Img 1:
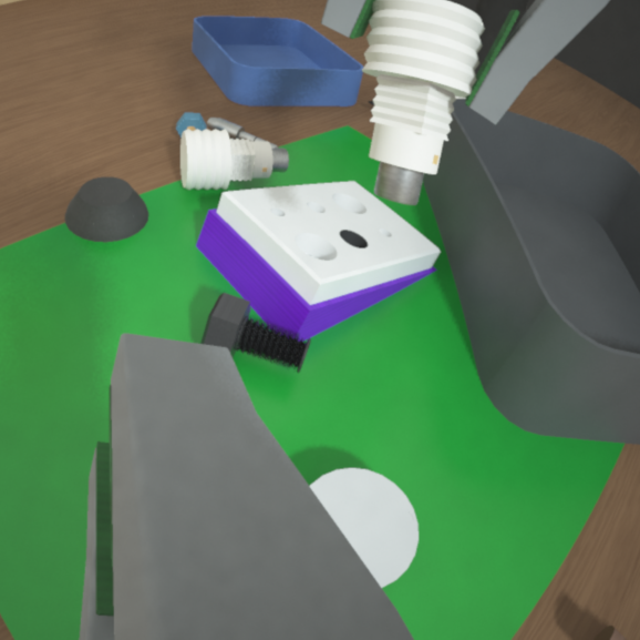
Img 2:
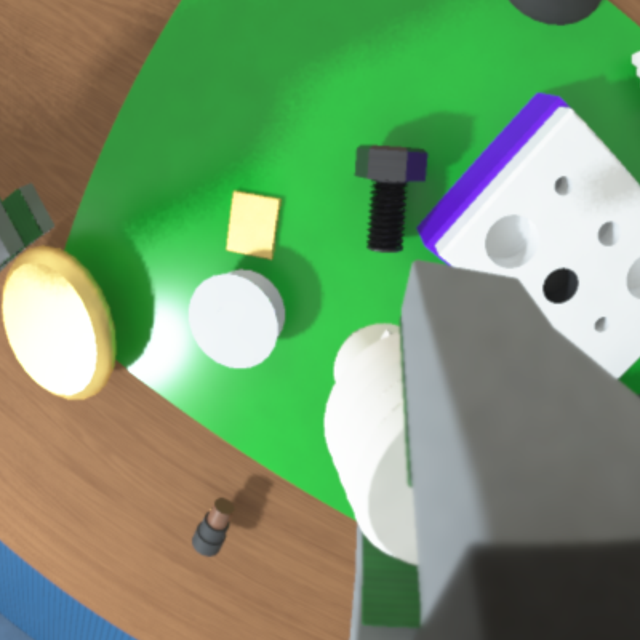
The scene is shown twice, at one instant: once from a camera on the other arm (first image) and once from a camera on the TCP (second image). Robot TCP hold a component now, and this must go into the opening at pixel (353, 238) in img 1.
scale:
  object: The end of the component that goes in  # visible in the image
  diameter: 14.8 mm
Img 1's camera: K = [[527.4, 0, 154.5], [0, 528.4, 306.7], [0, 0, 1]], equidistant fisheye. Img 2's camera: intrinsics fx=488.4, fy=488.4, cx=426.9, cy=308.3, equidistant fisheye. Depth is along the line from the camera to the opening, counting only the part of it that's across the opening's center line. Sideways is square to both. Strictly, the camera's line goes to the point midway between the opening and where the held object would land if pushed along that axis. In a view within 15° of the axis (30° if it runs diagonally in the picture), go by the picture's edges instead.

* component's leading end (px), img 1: (395, 198)
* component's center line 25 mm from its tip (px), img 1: (411, 122)
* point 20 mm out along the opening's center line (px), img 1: (369, 205)
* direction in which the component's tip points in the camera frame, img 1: [-0.12, 0.91, 0.41]
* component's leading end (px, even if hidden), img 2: (368, 352)
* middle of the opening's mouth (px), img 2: (560, 286)
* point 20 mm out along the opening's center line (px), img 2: (580, 307)
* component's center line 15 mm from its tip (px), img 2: (384, 373)
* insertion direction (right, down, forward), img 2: [-0.11, -0.43, 0.90]
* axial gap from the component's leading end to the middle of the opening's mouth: 56.3 mm
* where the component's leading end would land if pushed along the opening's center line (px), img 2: (367, 274)
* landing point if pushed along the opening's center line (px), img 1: (330, 325)

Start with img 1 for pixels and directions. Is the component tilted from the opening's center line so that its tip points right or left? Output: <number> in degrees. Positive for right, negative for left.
12

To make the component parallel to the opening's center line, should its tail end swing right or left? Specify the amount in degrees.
12 deg right

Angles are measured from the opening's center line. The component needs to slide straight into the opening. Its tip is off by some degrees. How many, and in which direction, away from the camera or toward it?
13 degrees, toward the camera.

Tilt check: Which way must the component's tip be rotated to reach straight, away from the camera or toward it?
The tip must be rotated 13° away from the camera.

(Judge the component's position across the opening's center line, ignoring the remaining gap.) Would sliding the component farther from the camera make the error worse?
No

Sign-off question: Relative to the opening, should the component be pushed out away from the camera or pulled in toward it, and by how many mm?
Out away from the camera, 75.5 mm
